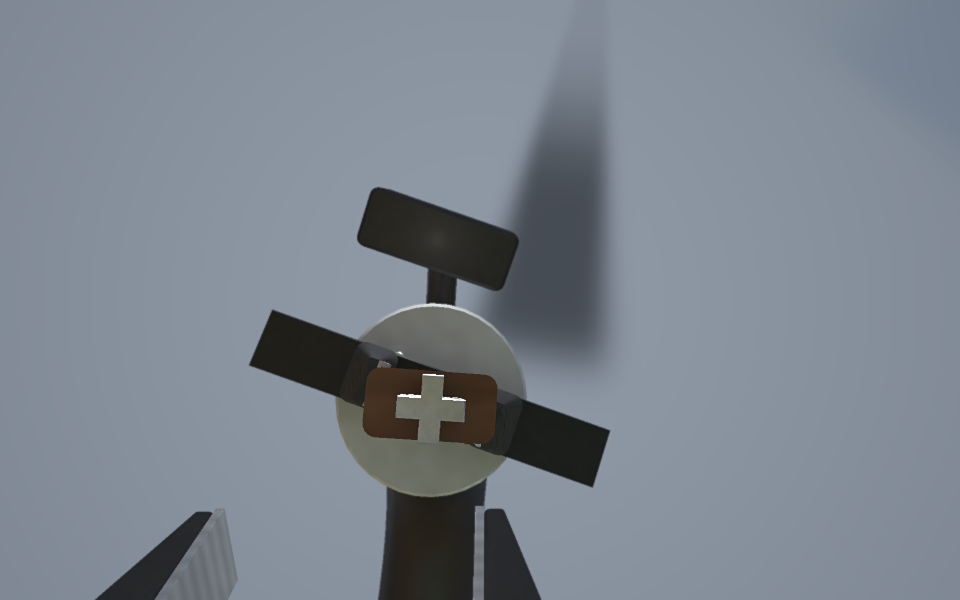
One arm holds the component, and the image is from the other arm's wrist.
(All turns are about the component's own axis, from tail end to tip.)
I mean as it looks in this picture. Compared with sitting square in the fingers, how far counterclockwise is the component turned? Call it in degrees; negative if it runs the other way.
15

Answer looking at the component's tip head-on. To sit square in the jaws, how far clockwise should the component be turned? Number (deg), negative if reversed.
15

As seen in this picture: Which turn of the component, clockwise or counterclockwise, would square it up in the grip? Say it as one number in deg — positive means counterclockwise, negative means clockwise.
-15

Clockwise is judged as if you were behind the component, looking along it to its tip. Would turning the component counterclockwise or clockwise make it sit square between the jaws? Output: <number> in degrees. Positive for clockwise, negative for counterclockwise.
-15
